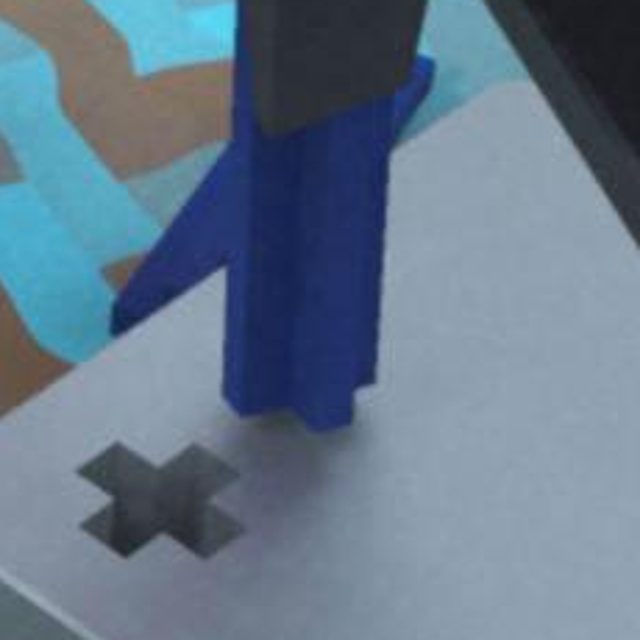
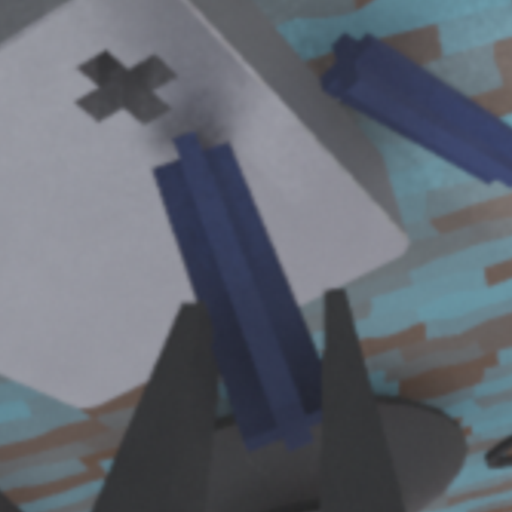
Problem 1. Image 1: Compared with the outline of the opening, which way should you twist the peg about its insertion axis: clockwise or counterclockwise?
Twist it counterclockwise.

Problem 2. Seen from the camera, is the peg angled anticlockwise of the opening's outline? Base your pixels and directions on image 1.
No

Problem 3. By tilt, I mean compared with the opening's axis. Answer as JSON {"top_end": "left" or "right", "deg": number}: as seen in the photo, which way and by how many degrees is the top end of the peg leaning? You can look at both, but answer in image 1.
{"top_end": "left", "deg": 4}

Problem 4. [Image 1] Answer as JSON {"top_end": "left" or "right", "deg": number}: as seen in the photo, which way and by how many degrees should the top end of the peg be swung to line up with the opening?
{"top_end": "right", "deg": 4}

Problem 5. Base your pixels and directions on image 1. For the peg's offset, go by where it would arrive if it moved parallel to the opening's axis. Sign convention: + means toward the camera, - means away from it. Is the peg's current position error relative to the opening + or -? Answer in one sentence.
The error is -.

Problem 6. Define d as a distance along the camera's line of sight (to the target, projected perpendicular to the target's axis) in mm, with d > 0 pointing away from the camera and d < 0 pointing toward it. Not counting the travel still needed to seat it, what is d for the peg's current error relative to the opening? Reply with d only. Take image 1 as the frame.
12

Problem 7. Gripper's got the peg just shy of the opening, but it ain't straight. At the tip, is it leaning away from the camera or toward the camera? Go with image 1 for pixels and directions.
Toward

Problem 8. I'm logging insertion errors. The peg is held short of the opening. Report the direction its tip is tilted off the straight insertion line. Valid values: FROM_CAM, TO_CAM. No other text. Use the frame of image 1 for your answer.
TO_CAM

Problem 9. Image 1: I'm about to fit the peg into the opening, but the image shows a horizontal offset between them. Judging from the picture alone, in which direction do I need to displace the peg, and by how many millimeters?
Left, 9 mm.

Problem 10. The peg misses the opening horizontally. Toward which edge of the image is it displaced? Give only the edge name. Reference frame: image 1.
right
